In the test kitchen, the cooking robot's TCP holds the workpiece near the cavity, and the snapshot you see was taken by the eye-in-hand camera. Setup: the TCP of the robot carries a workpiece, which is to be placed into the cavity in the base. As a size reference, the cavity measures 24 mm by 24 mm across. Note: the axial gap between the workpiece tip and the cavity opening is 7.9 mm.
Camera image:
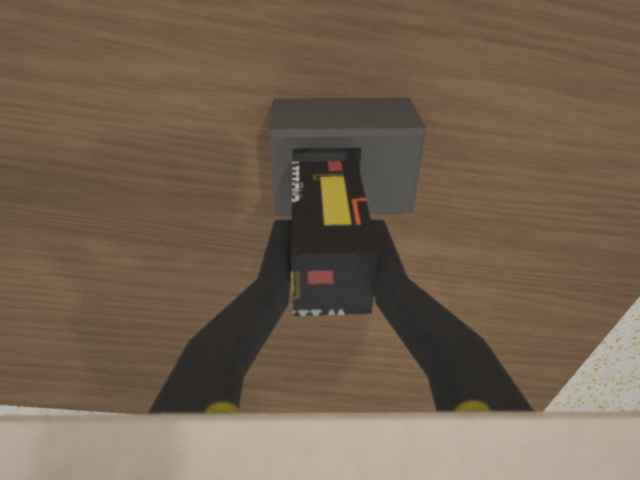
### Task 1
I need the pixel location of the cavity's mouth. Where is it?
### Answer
[326, 178]
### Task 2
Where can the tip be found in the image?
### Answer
[324, 189]
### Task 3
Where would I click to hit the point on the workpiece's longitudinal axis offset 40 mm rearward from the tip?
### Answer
[331, 263]
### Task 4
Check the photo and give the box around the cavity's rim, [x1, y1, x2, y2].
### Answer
[292, 147, 361, 206]
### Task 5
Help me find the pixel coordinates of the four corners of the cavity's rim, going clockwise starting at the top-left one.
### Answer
[292, 148], [361, 147], [357, 205], [294, 206]
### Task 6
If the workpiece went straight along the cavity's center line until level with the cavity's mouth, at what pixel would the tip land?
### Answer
[323, 178]
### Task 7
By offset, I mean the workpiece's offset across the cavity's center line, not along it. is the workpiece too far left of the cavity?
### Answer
yes
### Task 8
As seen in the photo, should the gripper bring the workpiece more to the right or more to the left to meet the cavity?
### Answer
It should bring it more to the right.
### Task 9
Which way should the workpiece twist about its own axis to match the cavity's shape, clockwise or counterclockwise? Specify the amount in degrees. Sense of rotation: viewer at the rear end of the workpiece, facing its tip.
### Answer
0°
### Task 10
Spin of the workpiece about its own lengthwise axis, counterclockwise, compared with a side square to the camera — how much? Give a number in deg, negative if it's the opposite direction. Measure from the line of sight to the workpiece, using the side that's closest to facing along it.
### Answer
-5
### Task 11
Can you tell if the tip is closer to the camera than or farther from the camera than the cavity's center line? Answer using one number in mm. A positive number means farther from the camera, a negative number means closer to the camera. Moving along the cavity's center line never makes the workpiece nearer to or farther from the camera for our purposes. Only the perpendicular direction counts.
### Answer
-0.1
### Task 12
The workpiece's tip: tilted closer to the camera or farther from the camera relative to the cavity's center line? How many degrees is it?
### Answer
0°
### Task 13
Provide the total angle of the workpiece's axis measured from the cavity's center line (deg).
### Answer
0°
